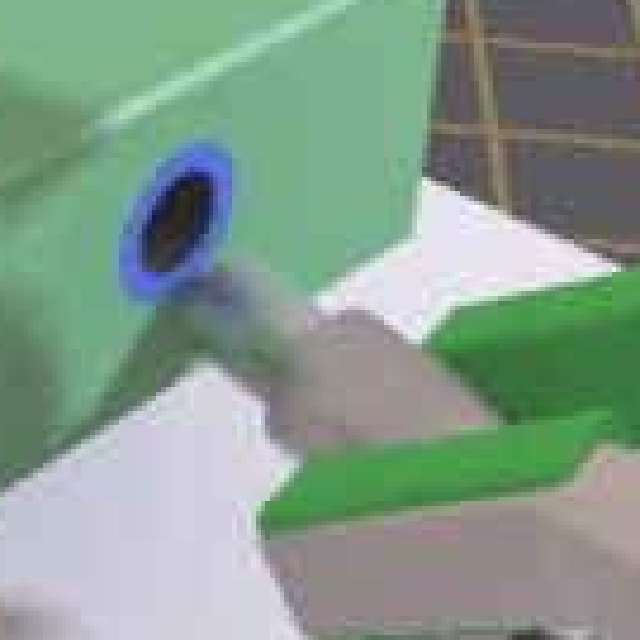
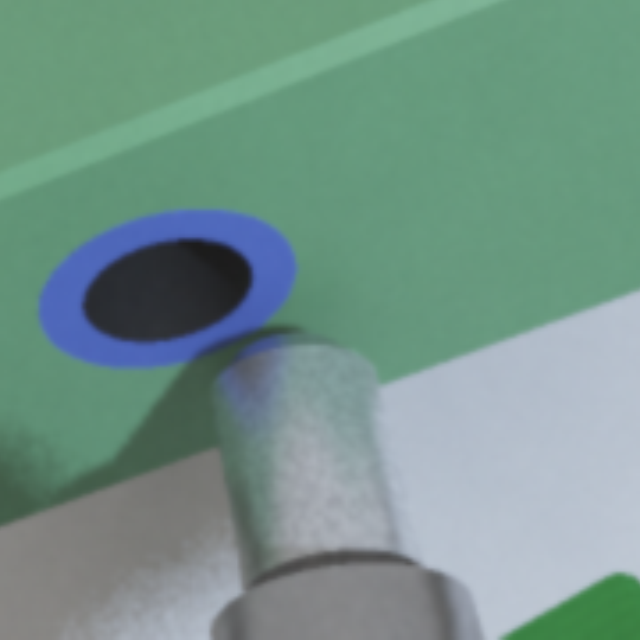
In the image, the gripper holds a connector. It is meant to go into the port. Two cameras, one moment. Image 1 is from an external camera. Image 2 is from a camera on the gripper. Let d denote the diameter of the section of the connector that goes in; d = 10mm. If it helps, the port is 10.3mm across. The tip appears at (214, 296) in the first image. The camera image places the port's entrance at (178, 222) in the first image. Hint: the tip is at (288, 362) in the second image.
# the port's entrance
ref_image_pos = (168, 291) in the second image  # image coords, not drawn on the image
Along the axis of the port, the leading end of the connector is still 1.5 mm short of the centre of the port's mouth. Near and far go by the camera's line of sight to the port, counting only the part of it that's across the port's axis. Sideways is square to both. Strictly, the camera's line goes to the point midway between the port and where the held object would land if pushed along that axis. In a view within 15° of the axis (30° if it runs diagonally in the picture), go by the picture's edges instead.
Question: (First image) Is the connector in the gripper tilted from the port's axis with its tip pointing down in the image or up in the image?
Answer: up
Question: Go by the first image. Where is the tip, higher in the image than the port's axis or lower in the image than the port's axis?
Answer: lower
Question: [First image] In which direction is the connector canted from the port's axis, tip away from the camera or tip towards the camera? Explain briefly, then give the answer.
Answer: If it were straight, the connector would be seen about 61° from end-on
It's seen about 57° from end-on
Its rear end leans 61 - 57 = 4° towards the camera, so its tip points away from the camera
=> away
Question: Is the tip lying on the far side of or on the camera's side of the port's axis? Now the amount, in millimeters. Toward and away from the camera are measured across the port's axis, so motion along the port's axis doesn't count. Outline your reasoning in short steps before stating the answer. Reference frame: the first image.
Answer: The first image: tip at (214, 296), port at (178, 222)
The second image: tip at (288, 362), port at (168, 291)
Let g be the gap along the axis, d the offset away from the first image's camera, and s the offset downward in the first image
s ≈ 4.0 mm
In the first image it looks 6.0 mm out along the axis: 0.86 g + 0.51 d - 0.01 s = 6.0
In the second image it looks 6.0 mm across the axis (right is positive): 0.87 d - 0.49 s = 6.0
Solving: g = 1.6 mm, d = 9.1 mm
=> far side, 9.1 mm
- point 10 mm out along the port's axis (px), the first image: (265, 274)
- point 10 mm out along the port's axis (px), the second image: (212, 461)
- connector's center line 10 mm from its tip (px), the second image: (325, 539)
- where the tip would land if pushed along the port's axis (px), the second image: (280, 338)
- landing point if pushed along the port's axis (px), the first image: (201, 289)
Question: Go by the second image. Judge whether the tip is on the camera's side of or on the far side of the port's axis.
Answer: far side
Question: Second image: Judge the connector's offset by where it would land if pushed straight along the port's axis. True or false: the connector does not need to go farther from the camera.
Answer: True
